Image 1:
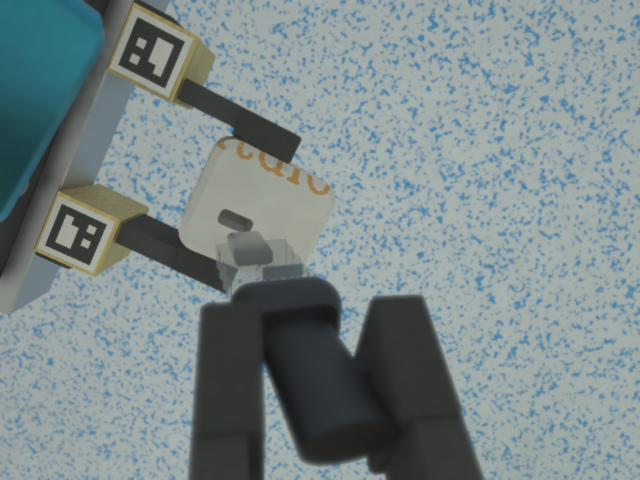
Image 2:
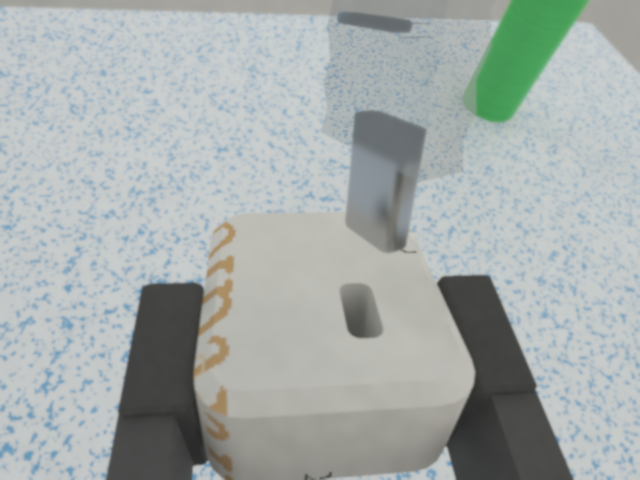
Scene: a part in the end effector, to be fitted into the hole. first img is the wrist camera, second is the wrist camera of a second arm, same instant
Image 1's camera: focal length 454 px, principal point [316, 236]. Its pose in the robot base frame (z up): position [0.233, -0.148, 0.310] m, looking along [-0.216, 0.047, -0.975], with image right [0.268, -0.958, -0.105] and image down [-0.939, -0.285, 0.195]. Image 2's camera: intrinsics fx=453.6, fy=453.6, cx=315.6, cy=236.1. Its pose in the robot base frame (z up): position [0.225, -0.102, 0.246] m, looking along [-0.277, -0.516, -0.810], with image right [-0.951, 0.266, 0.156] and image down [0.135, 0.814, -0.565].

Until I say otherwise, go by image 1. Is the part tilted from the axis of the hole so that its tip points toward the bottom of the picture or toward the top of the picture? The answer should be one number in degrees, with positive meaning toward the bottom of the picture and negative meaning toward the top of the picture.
-4
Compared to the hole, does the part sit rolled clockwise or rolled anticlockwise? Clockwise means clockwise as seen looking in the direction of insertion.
Anticlockwise
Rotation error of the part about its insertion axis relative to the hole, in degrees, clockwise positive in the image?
-26
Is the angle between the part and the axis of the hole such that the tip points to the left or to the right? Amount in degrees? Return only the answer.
Left, 7°
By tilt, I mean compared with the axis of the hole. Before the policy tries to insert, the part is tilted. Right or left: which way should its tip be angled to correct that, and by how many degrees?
Right, 7 degrees
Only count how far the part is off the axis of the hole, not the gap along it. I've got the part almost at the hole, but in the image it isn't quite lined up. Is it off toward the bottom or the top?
bottom
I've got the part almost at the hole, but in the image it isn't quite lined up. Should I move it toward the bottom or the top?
top
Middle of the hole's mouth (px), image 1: [235, 221]
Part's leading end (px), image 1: [244, 238]
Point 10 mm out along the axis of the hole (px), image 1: [237, 232]
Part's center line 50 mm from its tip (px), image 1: [305, 354]
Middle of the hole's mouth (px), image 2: [360, 308]
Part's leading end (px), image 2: [374, 235]
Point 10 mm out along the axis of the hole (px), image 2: [371, 244]
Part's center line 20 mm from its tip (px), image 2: [399, 43]
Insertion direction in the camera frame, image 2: [-0.06, 0.80, 0.60]
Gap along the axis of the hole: 9.6 mm
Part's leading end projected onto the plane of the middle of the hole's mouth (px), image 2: [363, 296]
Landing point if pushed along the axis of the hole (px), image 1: [241, 227]
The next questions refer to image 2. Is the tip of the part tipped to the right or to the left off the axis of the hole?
Right
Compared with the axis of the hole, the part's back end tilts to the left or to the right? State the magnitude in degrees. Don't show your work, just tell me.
Left, 2°
